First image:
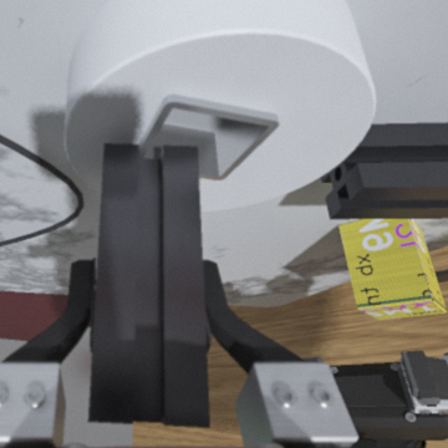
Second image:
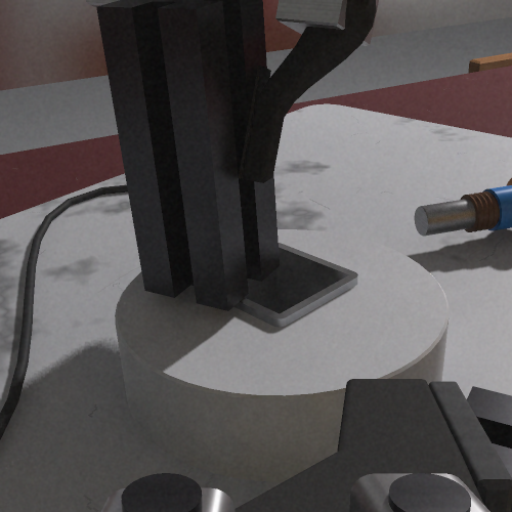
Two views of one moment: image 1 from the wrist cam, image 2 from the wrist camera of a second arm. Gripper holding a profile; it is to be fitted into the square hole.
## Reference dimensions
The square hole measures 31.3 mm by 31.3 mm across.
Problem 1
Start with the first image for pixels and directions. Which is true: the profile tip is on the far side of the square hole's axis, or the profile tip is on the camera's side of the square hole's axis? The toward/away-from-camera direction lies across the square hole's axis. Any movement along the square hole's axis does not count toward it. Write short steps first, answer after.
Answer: The first image: leading end at (147, 168), square hole at (199, 147)
The second image: leading end at (213, 277), square hole at (277, 277)
Let g be the gap along the axis, d the offset away from the first image's camera, and s the offset to the right in the first image
s ≈ -17.8 mm
In the first image it looks 5.2 mm out along the axis: 0.83 g + 0.55 d + 0.04 s = 5.2
In the second image it looks 0.3 mm out along the axis: 0.88 g - 0.44 d - 0.17 s = 0.3
Solving: g = 1.3 mm, d = 8.8 mm
Answer: Far side

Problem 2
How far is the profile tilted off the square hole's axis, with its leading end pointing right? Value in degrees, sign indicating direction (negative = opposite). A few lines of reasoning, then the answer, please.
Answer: Leading end at (147, 168)
50 mm back along its center line: (145, 310)
If it were straight, that would be at (150, 309)
The difference has a component of 4.9 px left
At about 3.27 px/mm, that's 4.9 / 3.27 = 1.5 mm
Its back end leans asin(1.5 / 50) = 2° that way, so its leading end points right
Answer: 2

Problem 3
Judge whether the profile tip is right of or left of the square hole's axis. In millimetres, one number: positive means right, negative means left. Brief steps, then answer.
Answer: Leading end at (147, 168), square hole at (199, 147)
Gap along the axis ≈ 1.4 mm
Pushed straight in, it lands at (147, 165)
Its miss has a component of 52.8 px left
Scale that way ≈ 2.96 px/mm
Offset = 52.8 / 2.96 = 17.8 mm
Answer: -17.8

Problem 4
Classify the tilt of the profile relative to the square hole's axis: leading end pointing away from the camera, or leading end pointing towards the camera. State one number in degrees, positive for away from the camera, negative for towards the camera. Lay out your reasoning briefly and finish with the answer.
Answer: If it were straight, the profile would be seen about 59° from end-on
It's seen about 60° from end-on
Its back end leans 60 - 59 = 1° away from the camera, so its leading end points towards the camera
Answer: -1

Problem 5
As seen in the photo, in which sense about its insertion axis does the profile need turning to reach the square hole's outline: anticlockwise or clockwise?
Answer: clockwise

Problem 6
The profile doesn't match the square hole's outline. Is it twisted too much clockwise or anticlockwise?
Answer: anticlockwise

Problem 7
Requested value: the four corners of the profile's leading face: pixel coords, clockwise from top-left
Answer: (104, 143), (198, 146), (183, 189), (105, 186)

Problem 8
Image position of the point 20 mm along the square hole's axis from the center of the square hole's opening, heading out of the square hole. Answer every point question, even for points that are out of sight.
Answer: (203, 201)

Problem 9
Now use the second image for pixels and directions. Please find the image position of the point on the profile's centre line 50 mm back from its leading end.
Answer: (194, 117)

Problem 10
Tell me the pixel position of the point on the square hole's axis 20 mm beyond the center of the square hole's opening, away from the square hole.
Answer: (276, 217)

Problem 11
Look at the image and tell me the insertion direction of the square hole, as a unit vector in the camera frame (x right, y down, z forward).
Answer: [0.04, 0.86, 0.51]

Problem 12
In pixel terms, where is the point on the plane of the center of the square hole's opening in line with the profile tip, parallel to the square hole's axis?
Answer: (213, 281)
